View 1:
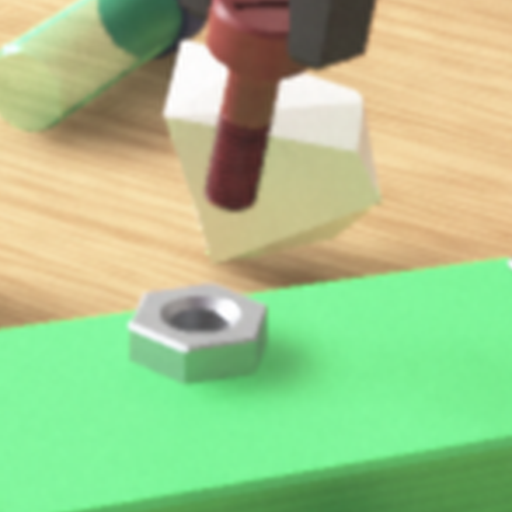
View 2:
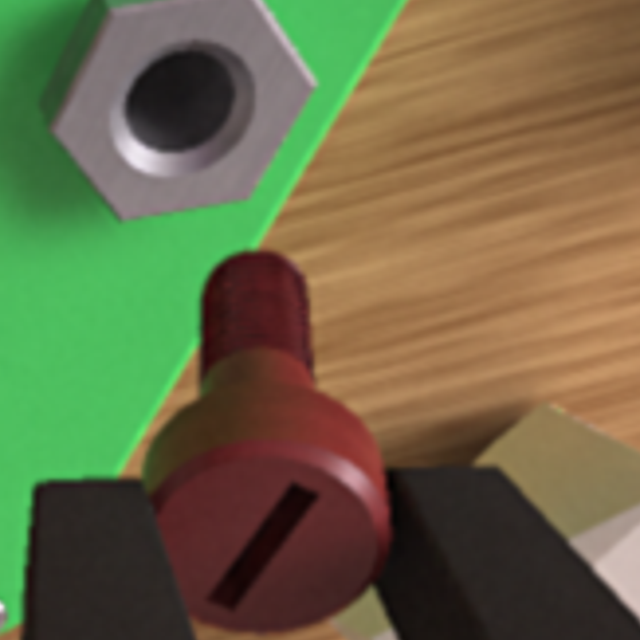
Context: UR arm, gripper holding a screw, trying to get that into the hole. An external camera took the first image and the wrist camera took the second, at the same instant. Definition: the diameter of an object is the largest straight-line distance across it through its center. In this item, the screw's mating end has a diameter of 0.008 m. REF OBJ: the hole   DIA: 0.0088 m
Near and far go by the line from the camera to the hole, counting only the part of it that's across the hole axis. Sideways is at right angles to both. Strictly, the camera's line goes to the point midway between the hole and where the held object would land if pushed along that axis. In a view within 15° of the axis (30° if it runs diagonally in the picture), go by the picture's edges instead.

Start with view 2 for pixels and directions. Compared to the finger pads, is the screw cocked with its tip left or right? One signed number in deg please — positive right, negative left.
12.7
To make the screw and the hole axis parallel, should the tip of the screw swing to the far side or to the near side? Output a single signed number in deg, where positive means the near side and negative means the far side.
7.2
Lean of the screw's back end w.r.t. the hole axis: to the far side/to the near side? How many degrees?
7.2° to the near side
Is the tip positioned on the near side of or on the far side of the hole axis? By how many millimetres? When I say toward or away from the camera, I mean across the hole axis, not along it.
8.6 mm to the far side
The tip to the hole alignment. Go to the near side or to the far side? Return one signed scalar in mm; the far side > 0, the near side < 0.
-8.6
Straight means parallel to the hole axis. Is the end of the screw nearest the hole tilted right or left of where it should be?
right
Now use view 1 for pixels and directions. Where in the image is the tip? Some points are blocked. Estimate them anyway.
(229, 197)
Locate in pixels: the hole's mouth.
(199, 314)
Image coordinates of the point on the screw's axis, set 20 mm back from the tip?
(253, 82)
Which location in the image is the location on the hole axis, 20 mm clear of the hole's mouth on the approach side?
(203, 188)
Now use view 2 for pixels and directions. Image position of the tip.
(253, 293)
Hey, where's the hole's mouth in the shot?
(182, 110)
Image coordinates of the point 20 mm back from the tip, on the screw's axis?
(258, 436)
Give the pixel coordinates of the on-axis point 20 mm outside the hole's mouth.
(242, 230)
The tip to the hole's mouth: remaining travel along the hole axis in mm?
15.0 mm
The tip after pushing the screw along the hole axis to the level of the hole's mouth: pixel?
(209, 201)
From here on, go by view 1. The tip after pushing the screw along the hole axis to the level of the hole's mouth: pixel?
(226, 290)
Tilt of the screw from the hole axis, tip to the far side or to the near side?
Far side
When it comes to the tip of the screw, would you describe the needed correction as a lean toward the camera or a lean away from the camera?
Toward
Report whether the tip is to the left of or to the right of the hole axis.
Right
